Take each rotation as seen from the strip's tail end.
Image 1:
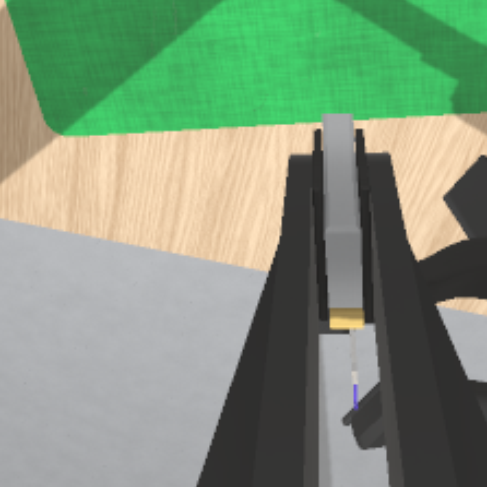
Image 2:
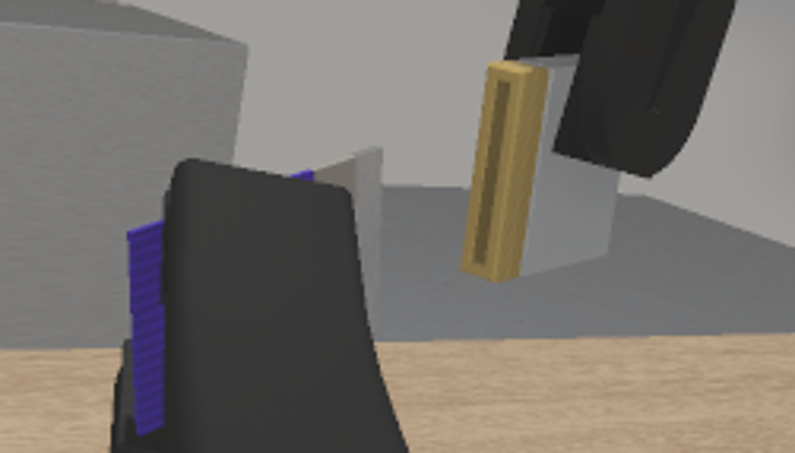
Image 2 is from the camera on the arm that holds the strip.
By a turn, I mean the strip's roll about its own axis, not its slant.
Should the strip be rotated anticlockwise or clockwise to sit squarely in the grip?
clockwise
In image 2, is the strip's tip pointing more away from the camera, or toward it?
away
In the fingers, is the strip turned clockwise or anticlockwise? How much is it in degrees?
anticlockwise, 22°
